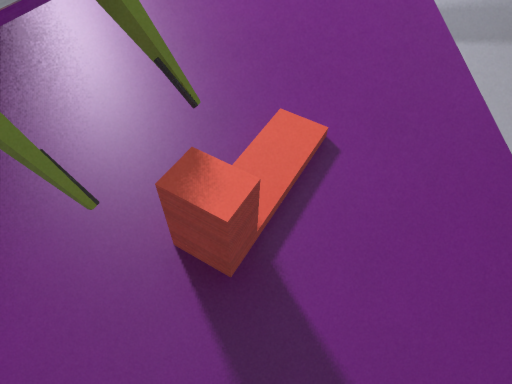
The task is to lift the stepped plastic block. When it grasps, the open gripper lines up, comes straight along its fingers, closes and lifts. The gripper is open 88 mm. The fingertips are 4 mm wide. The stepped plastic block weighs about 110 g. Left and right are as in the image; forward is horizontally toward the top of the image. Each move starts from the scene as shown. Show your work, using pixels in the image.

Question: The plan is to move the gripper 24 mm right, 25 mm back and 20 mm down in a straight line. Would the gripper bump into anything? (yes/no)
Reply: Path of the gripper's tip: (152, 150) to (192, 204)
Height above the table: 47 mm to 27 mm
Nothing is in the way.
Answer: no

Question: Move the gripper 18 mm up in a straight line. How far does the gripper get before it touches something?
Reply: Path of the gripper's tip: (152, 150) to (145, 127)
Height above the table: 47 mm to 65 mm
Nothing is in the way.
Answer: All the way
